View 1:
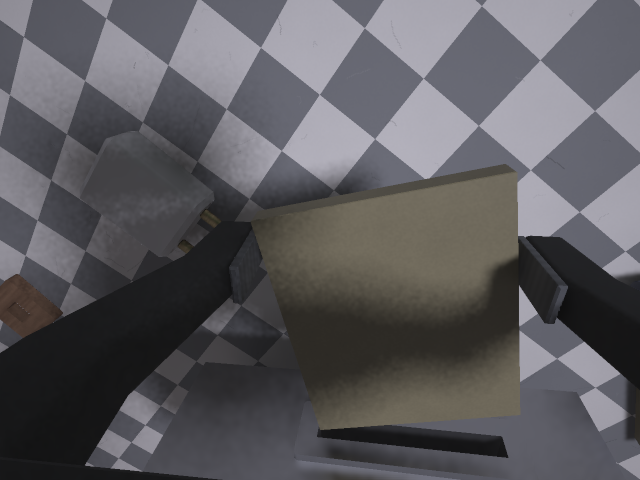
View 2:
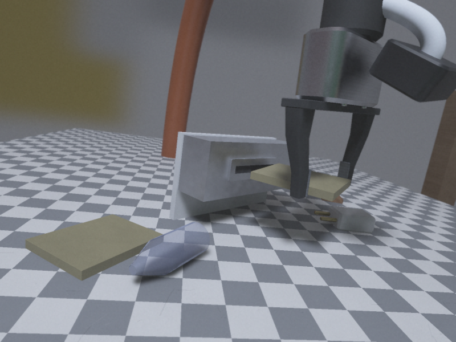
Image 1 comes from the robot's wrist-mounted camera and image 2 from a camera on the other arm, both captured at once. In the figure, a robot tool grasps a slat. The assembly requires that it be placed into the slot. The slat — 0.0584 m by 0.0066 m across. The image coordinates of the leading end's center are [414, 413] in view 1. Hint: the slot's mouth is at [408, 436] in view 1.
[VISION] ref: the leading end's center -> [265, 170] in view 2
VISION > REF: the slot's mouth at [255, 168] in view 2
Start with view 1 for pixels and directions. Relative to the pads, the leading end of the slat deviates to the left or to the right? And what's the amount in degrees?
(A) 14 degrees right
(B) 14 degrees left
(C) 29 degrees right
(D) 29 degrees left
A

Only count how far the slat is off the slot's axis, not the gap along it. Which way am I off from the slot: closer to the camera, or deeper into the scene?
Closer to the camera.

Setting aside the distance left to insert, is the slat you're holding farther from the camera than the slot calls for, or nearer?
Nearer

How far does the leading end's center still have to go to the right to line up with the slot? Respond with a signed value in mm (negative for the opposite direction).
-1.1

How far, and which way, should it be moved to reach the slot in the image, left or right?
1.1 mm left

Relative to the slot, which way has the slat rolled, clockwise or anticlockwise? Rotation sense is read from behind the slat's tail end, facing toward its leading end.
anticlockwise

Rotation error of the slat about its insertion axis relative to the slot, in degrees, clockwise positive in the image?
-3

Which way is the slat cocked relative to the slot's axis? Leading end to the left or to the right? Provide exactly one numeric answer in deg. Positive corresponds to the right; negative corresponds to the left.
10

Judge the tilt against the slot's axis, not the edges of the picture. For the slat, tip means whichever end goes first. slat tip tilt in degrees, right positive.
10
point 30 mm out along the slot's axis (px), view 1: [414, 368]
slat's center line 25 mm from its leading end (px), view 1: [403, 351]
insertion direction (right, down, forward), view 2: [-0.71, -0.23, 0.66]
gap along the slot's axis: 12.7 mm
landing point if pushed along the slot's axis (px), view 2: [255, 167]
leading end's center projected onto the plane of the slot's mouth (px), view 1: [411, 441]

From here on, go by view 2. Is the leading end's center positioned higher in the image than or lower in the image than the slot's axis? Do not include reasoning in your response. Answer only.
higher
